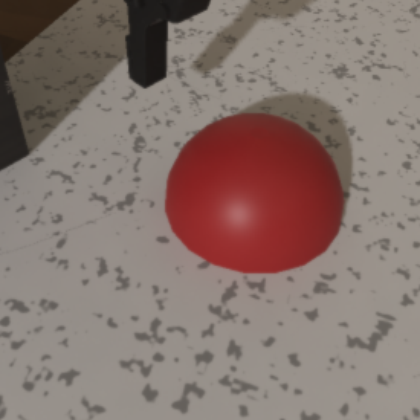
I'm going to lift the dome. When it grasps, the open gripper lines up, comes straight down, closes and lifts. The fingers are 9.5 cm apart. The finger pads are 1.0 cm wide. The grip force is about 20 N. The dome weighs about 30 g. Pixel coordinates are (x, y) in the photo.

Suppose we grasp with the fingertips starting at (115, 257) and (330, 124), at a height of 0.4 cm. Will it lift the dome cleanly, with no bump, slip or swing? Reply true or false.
true
